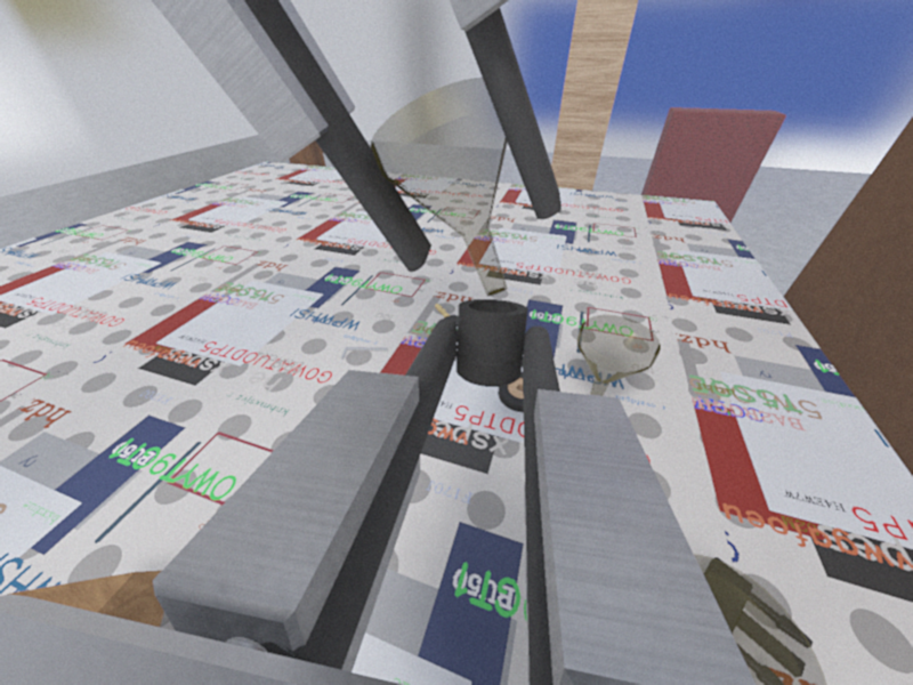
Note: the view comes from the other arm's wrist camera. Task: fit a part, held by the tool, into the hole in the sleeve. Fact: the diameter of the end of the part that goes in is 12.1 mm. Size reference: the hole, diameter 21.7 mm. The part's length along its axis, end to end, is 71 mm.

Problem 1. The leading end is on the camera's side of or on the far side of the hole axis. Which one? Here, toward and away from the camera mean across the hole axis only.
far side
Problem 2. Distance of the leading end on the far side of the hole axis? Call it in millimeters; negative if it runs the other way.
5
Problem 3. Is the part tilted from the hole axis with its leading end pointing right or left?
right
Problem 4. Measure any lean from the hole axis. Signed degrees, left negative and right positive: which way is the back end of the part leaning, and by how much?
-24°
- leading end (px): (497, 292)
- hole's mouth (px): (492, 306)
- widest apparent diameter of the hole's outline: 50 px
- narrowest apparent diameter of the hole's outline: 12 px
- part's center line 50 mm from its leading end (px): (456, 177)
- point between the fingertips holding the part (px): (478, 234)
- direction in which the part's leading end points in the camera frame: [0.36, 0.90, 0.23]
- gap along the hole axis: 5 mm
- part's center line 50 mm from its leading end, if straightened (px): (506, 166)
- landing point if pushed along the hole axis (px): (496, 304)
